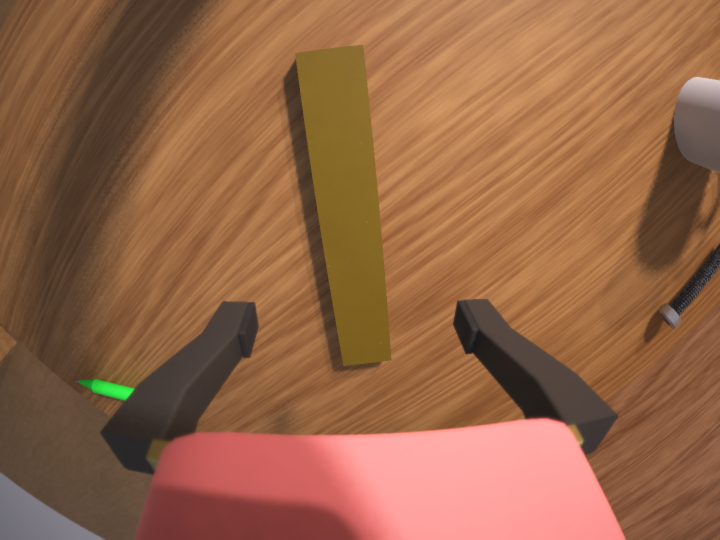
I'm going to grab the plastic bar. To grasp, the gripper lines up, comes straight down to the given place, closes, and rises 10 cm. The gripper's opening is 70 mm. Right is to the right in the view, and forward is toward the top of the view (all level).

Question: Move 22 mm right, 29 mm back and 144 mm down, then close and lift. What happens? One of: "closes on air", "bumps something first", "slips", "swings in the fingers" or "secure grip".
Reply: bumps something first

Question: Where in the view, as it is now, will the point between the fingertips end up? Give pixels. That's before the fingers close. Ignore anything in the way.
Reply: (378, 233)

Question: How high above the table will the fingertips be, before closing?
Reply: 3 mm

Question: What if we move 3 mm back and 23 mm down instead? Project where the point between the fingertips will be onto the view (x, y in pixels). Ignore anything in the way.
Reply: (354, 288)

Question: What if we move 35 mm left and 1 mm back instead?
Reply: (257, 319)
